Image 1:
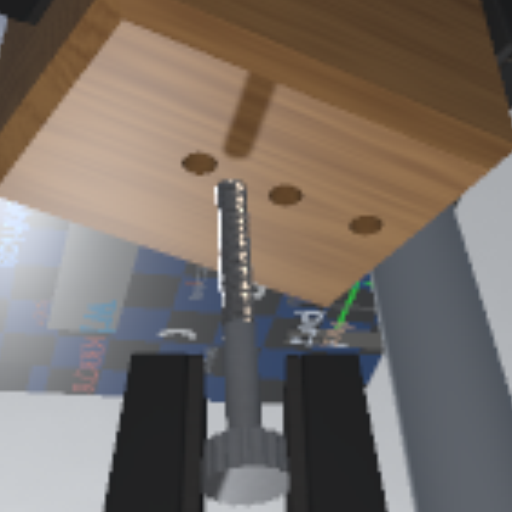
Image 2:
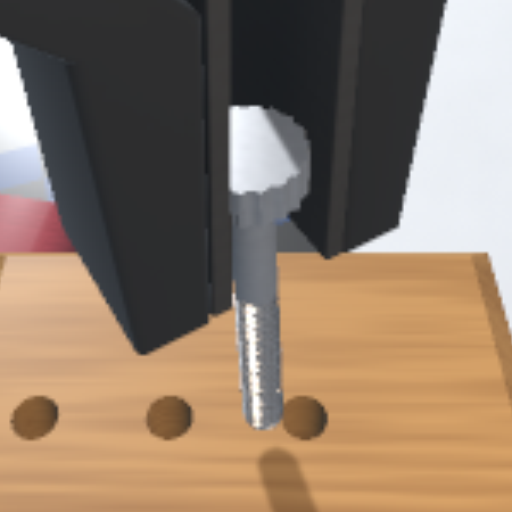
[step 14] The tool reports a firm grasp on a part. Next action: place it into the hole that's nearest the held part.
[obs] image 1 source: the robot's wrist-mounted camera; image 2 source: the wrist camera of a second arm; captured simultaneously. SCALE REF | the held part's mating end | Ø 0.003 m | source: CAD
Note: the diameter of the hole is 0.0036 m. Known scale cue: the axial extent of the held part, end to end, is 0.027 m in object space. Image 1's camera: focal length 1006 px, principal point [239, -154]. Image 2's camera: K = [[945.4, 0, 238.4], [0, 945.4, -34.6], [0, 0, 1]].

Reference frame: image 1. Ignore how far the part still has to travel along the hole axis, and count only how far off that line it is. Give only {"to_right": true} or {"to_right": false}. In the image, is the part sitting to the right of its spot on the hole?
{"to_right": true}
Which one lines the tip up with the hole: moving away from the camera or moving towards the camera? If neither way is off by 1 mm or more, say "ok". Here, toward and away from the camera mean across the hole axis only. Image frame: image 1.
ok
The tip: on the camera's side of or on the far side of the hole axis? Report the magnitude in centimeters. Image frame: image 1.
0.1 cm to the far side
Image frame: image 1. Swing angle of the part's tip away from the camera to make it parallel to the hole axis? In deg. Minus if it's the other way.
0
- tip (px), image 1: [231, 186]
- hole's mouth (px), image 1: [199, 163]
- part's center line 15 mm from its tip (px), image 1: [239, 336]
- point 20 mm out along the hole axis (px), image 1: [192, 366]
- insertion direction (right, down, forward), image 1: [0.00, -0.59, 0.81]
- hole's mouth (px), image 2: [304, 417]
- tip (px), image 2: [263, 412]
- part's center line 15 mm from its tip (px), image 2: [255, 278]
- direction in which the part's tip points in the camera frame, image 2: [0.05, 0.83, 0.55]
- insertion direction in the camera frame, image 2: [0.00, 0.85, 0.53]
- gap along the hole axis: 0.2 cm
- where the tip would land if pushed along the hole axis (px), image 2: [262, 428]
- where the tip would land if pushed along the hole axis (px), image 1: [231, 169]
